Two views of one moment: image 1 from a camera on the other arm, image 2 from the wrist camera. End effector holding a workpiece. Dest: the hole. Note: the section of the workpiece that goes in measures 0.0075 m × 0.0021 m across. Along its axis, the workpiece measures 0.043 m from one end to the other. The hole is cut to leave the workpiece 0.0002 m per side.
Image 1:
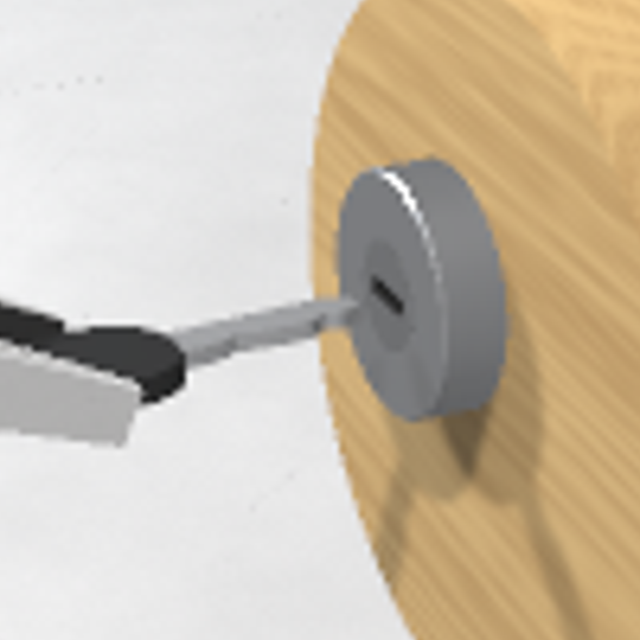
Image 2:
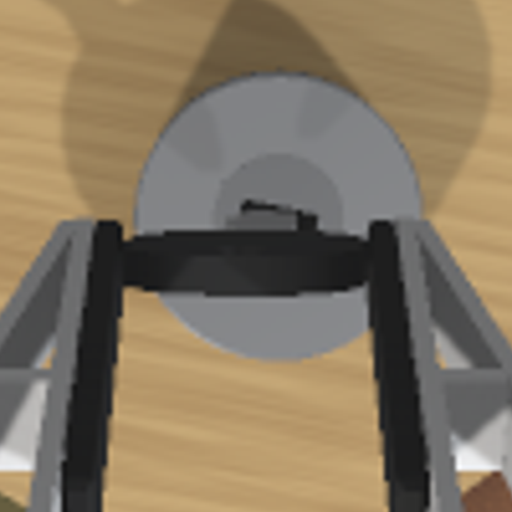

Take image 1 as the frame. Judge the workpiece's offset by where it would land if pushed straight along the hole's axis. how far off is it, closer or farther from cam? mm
closer, 1.6 mm
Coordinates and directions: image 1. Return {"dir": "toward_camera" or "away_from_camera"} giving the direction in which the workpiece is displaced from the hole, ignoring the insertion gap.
{"dir": "toward_camera"}
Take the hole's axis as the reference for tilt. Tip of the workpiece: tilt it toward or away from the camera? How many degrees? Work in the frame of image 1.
Toward, 2°
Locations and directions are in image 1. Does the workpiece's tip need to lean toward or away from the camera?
It needs to lean toward the camera.
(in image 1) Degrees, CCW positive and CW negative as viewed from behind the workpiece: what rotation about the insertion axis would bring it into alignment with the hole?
-12°
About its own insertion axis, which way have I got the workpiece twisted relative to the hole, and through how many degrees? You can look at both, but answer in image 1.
Counterclockwise, through 12 degrees.
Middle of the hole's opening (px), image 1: (387, 296)
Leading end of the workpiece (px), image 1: (357, 309)
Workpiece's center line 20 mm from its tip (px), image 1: (198, 346)
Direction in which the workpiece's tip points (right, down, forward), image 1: [0.90, -0.22, 0.38]
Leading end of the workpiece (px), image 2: (261, 221)
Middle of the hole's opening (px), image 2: (278, 218)
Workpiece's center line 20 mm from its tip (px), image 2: (252, 243)
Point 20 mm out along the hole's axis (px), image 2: (282, 245)
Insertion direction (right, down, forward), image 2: [0.00, -0.09, 1.00]
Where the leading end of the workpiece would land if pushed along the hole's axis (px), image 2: (260, 215)
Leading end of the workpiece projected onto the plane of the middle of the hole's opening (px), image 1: (394, 303)
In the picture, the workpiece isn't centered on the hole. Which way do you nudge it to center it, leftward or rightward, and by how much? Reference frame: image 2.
Rightward, 1.8 mm
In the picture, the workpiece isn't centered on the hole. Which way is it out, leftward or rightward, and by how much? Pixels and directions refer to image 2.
Leftward, 1.8 mm
